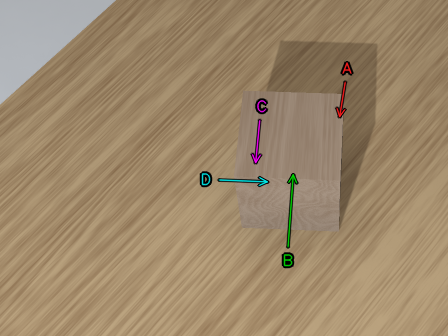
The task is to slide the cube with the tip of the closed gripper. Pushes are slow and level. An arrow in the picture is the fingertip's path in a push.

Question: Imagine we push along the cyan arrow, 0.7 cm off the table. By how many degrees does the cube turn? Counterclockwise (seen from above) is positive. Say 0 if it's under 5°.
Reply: 0
